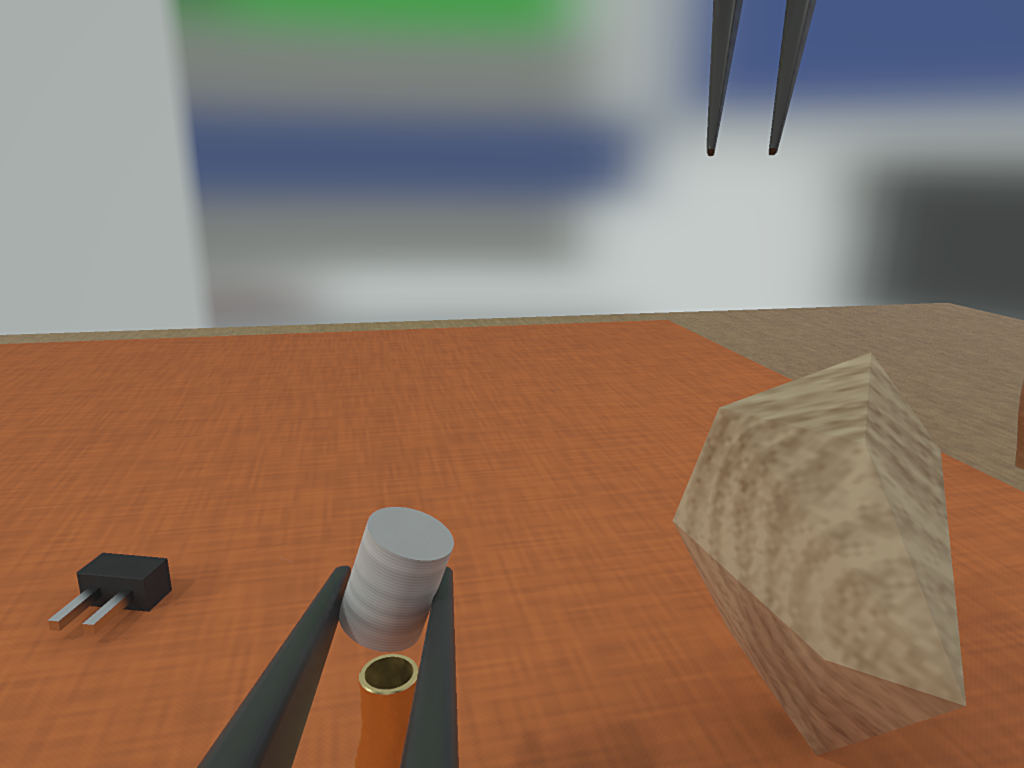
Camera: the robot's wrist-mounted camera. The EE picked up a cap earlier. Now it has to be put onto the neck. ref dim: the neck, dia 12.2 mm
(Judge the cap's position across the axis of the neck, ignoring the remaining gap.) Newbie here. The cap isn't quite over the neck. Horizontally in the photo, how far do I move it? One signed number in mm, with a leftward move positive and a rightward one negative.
-1.2 mm
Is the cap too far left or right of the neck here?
left
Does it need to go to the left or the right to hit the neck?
right
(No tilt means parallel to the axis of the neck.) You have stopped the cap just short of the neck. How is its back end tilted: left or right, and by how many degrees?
Right, 18°
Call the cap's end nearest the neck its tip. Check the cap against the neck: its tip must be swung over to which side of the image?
Right
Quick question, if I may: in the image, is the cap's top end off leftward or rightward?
It is off 18° rightward.
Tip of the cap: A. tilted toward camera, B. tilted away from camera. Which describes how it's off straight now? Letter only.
B
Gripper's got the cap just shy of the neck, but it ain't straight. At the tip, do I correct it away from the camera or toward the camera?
Toward
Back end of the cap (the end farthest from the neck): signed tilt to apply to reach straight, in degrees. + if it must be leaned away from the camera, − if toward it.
6°
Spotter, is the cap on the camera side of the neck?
Yes
